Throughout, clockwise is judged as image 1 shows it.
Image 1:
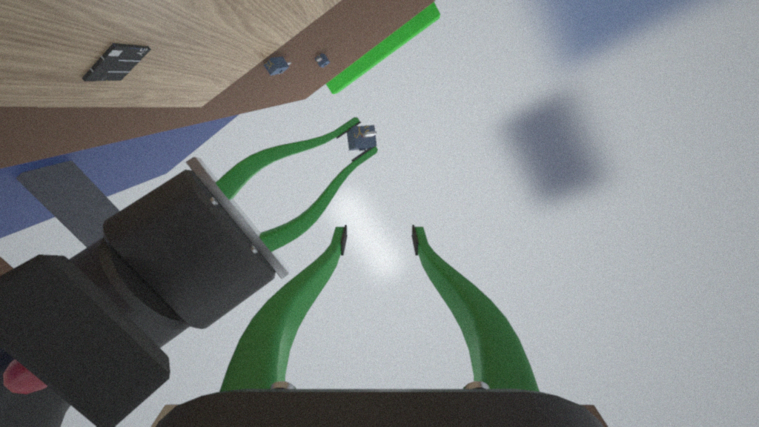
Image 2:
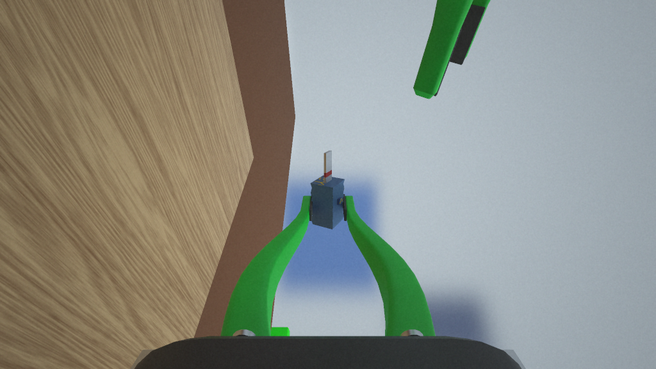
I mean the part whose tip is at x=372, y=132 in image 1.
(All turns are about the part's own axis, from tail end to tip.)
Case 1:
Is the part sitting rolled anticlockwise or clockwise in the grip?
Clockwise
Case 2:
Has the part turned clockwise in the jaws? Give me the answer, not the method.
Yes
